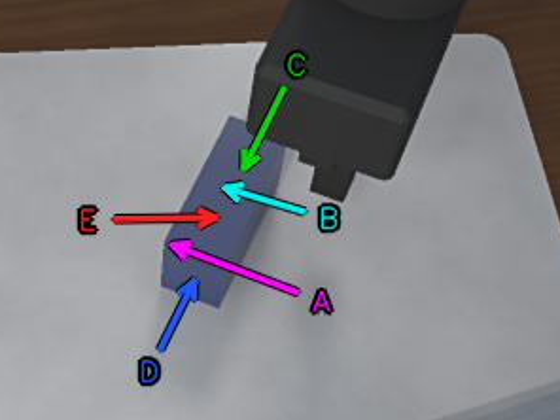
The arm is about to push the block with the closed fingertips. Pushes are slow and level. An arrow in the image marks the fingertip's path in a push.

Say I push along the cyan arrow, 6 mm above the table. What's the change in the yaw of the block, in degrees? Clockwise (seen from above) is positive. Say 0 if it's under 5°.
-35

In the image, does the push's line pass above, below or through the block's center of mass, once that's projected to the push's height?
Above it

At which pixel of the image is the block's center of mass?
[224, 211]

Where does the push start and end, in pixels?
From [303, 211] to [225, 187]
